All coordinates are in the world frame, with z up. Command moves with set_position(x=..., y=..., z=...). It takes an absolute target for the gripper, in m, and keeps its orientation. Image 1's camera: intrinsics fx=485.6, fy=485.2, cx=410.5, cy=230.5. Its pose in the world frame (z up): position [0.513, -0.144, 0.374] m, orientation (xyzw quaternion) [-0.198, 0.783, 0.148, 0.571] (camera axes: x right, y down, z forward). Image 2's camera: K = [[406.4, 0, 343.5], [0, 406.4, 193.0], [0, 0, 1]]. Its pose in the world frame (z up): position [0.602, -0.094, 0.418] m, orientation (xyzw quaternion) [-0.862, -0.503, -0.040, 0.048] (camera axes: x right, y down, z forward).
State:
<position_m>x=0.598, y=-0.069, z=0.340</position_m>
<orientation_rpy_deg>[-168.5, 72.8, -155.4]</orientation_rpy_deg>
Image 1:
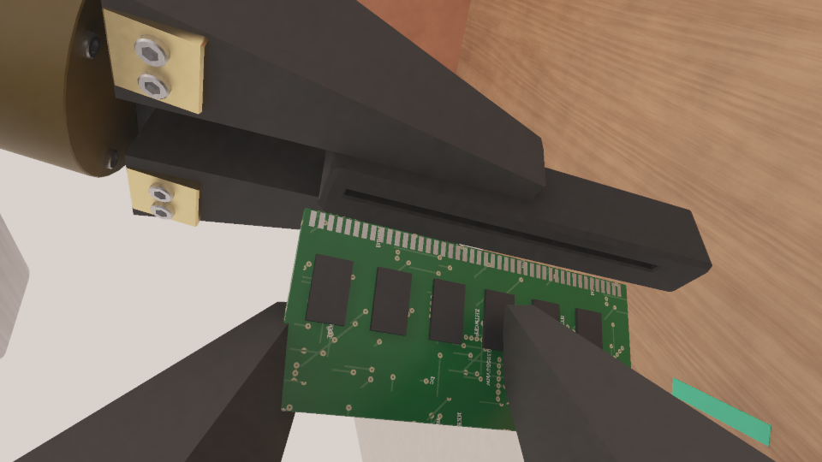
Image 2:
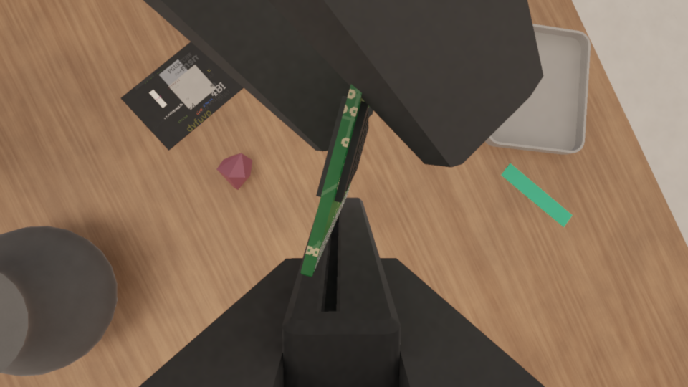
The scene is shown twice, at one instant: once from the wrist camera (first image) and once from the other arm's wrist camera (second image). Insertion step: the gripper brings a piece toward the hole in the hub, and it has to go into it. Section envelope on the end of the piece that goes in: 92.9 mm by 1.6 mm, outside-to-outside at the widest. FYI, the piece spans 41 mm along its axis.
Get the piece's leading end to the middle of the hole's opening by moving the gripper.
set_position(x=0.603, y=-0.071, z=0.329)
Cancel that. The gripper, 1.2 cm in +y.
set_position(x=0.598, y=-0.057, z=0.340)
